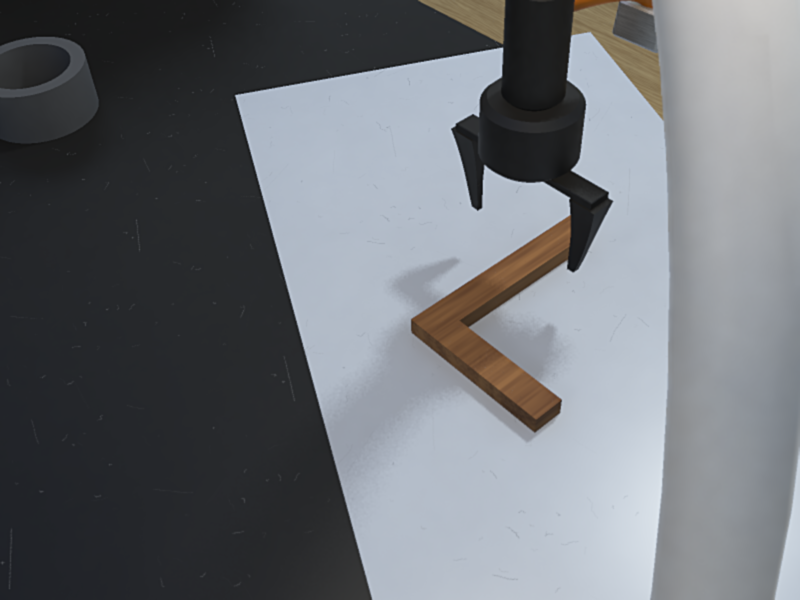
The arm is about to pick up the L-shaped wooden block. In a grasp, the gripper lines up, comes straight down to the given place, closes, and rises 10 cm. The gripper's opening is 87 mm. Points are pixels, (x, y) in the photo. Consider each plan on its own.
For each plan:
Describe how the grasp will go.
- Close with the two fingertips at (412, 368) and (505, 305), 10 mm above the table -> It's held firmly, and lifts cleanly.
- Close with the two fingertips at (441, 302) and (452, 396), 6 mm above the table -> It slips out as the fingers close.
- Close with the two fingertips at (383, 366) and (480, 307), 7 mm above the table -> A finger hits the L-shaped wooden block on the way in.
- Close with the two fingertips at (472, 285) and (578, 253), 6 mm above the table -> A finger hits the L-shaped wooden block on the way in.
